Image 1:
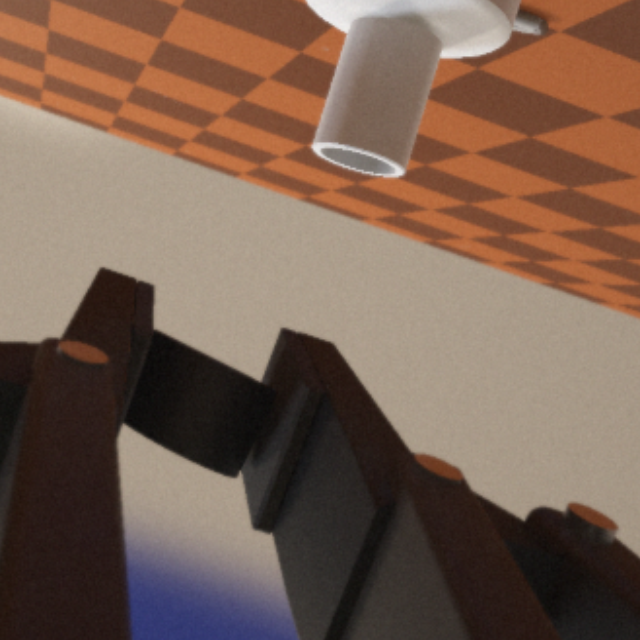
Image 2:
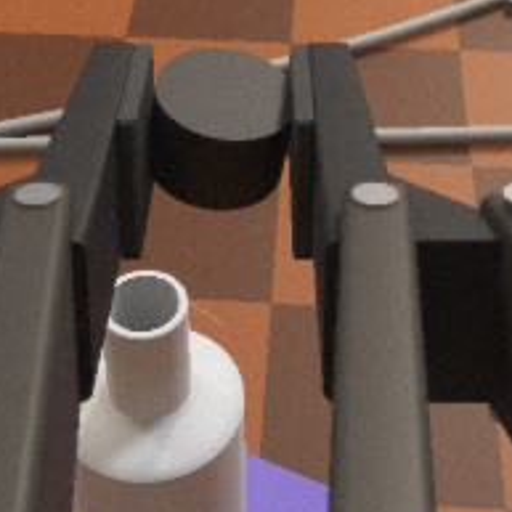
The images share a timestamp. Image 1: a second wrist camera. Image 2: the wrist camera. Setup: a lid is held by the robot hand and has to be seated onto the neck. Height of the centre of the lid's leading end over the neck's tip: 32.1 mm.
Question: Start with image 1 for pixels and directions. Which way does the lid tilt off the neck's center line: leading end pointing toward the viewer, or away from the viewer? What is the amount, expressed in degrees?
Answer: 1 degree away

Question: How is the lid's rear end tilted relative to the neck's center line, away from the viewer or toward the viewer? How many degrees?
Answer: 1 degree toward

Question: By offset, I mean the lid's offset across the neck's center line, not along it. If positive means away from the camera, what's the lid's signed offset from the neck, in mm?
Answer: -6.4 mm

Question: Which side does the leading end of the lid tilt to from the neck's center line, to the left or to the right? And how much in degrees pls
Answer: 9 degrees right

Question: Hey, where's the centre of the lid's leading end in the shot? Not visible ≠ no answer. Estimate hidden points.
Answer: (215, 359)

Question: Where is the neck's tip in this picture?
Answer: (357, 161)

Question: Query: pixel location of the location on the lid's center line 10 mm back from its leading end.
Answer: (181, 428)

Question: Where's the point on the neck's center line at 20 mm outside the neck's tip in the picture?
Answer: (315, 298)

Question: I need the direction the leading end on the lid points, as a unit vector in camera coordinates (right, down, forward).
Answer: [0.45, -0.89, 0.09]

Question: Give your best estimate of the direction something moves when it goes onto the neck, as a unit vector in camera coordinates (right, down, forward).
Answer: [0.31, -0.95, 0.09]

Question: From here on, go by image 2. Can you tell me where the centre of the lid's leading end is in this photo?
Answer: (213, 162)

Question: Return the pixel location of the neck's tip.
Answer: (143, 303)

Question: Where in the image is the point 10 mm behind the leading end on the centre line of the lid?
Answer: (224, 105)

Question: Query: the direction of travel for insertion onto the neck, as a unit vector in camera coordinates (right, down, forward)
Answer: [0.00, 0.83, 0.56]

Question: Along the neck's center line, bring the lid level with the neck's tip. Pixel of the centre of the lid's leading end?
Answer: (218, 325)

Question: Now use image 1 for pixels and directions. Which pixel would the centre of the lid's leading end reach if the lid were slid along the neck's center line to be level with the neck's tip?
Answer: (287, 130)

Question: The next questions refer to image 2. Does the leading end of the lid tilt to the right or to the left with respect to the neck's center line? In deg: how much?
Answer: 9 degrees left

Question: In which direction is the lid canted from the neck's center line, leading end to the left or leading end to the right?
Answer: left
